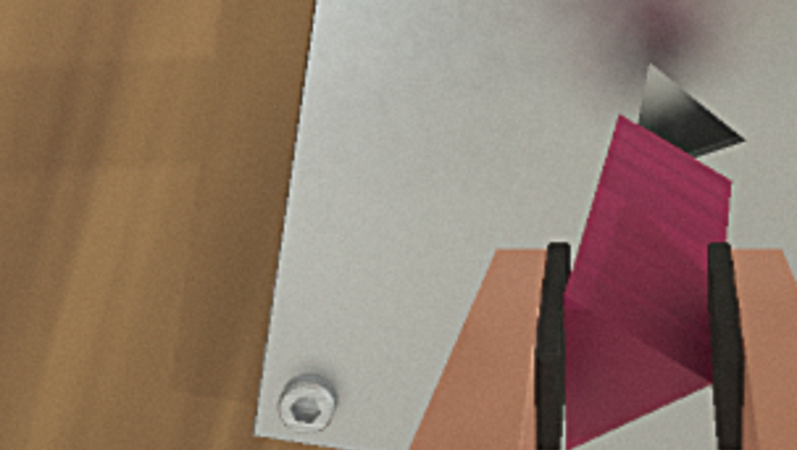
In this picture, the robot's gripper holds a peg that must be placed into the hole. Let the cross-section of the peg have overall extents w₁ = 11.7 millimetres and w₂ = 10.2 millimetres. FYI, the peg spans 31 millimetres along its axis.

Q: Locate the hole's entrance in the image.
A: (674, 128)

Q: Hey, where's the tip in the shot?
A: (656, 176)

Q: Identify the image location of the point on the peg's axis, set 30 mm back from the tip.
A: (615, 369)

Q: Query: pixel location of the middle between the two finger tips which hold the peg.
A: (639, 284)

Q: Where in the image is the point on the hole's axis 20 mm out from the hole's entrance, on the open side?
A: (680, 229)

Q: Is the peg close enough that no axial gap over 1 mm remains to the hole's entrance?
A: No

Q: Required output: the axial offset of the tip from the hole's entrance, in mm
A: 13.6 mm

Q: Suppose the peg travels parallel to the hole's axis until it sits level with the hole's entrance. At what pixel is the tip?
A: (654, 113)

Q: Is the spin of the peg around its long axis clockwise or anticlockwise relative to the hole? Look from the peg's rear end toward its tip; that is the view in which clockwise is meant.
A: Anticlockwise

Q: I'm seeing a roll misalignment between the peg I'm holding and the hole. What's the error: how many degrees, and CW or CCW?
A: 10° CCW

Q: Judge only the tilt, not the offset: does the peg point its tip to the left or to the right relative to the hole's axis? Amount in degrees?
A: Right, 6°

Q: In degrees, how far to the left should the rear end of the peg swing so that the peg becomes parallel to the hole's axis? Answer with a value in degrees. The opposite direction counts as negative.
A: -6

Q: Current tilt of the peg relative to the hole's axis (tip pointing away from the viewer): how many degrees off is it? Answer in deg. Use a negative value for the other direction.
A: 1

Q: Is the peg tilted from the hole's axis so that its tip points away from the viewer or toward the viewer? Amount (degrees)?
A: Away, 1°

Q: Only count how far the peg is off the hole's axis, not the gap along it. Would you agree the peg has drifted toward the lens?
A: Yes

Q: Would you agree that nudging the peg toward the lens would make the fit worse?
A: Yes

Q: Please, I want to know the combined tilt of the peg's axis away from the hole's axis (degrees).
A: 6°
